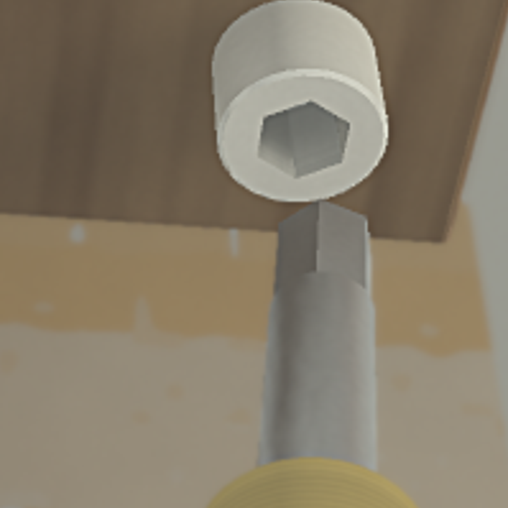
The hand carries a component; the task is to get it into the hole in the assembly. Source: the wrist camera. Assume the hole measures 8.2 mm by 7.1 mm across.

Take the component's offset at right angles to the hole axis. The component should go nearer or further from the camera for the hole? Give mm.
Further, 3.0 mm.
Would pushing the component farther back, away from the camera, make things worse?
No
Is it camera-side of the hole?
Yes.
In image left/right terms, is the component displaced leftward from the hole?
No
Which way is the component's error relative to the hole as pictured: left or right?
Right
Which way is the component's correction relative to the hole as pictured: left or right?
Left
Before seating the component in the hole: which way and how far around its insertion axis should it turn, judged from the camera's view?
clockwise 15°
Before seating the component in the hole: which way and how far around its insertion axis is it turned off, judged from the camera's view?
counterclockwise 15°
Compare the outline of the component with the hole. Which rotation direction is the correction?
Clockwise
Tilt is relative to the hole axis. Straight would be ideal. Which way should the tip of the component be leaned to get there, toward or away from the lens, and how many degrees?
Toward the lens, 9°
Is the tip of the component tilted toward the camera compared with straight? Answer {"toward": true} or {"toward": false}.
{"toward": false}
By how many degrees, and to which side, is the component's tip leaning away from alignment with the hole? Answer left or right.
5 degrees, right
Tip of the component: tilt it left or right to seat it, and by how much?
Left by 5°
